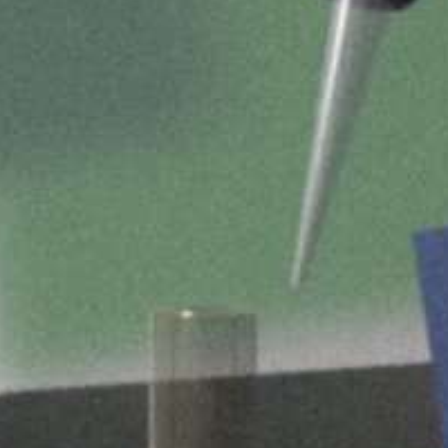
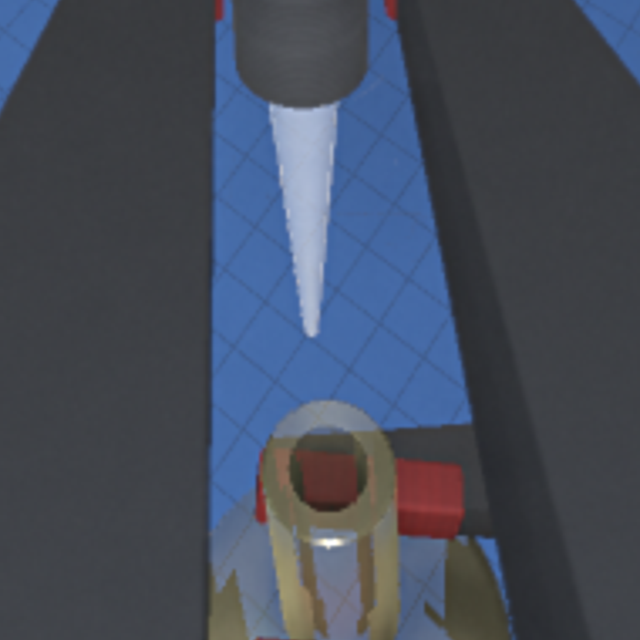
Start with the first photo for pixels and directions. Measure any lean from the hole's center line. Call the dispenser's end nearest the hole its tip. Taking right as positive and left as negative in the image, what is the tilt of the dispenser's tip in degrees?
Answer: -13°

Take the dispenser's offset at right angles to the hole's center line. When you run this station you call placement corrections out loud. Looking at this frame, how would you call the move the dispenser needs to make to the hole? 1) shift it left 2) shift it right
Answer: 1

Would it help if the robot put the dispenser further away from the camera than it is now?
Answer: No

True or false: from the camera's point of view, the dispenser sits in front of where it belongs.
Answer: False

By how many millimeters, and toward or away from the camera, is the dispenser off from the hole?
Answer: 2.8 mm away from the camera.
